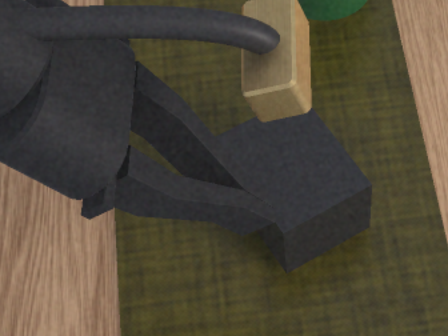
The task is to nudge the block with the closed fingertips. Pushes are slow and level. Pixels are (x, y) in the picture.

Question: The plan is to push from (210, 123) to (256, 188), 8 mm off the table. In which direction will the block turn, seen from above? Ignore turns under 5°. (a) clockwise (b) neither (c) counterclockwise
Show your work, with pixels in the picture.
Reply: In the picture, it goes mostly down.
The center of mass is at (293, 183). Projected to the push's height, it's at (294, 197).
The push's line passes left of the center of mass.
Pushing down, left of the center of mass, turns it counterclockwise.
Answer: c
